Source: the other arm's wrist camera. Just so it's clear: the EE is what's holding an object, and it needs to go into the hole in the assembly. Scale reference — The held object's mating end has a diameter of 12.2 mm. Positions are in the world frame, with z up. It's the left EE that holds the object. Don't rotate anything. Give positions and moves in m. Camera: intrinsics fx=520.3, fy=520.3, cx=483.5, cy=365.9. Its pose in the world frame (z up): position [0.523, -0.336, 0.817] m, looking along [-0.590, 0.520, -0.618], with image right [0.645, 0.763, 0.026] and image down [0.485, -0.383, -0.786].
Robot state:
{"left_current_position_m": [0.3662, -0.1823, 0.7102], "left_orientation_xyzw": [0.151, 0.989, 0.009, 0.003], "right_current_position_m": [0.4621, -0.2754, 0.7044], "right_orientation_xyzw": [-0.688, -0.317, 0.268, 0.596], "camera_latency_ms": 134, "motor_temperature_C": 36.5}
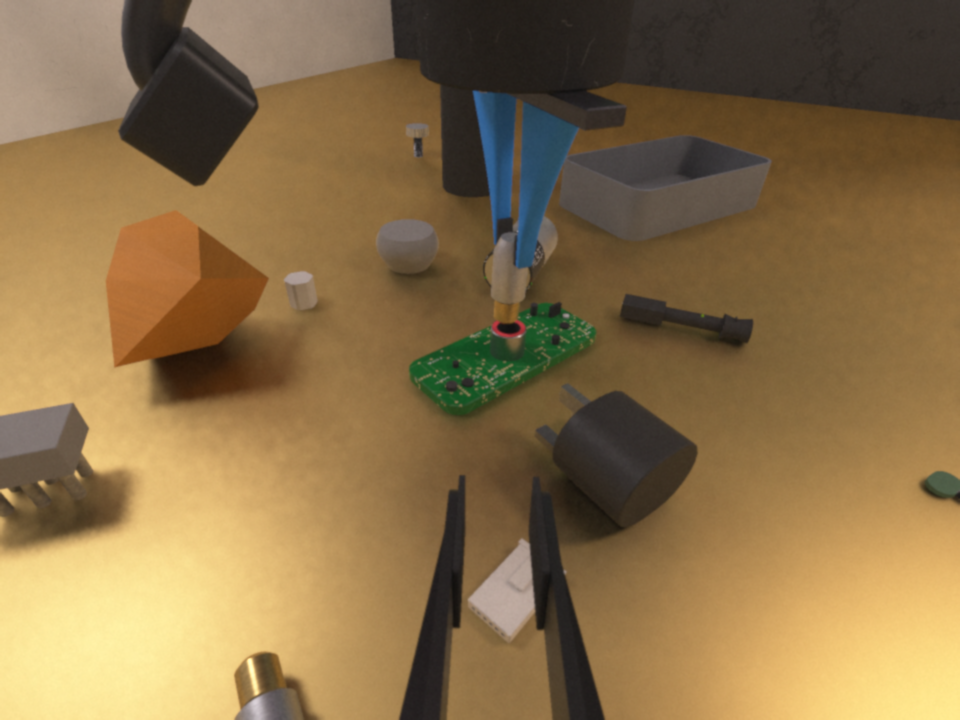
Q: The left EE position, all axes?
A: [0.3662, -0.1823, 0.7102]
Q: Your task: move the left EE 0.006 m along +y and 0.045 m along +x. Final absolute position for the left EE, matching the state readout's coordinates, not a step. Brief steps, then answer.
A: Now at [0.3662, -0.1823, 0.7102]
Move by [0.0450, 0.0060, 0.0000]
x: 0.3662 + 0.0450 = 0.4112
y: -0.1823 + 0.0060 = -0.1763
z: 0.7102 + 0.0000 = 0.7102
Final answer: [0.4112, -0.1763, 0.7102]
